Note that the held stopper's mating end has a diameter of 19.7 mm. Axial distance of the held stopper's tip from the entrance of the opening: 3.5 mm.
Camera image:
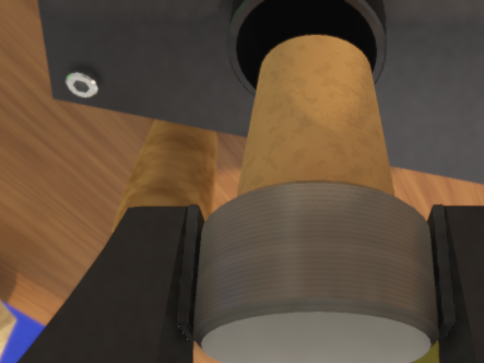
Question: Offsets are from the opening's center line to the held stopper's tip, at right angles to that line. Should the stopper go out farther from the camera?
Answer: No

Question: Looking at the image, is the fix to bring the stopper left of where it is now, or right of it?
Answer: The fix is to bring it left.

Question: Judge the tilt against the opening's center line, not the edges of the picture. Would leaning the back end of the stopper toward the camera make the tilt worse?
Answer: No

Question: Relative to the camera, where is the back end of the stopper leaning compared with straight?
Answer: Away from the camera

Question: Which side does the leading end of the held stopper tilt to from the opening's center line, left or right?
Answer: left

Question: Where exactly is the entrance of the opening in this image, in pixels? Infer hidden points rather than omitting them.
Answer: (306, 55)

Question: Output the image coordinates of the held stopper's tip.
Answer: (315, 76)

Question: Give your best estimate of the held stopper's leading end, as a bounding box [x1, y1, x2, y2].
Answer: [260, 35, 370, 112]

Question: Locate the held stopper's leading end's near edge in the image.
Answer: (319, 35)

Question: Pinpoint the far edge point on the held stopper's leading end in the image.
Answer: (312, 112)

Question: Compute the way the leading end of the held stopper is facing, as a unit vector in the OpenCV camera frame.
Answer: [0.00, -0.91, 0.42]

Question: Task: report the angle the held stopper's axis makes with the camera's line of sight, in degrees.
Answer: 48

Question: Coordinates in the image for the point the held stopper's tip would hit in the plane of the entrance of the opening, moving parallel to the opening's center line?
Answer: (316, 60)
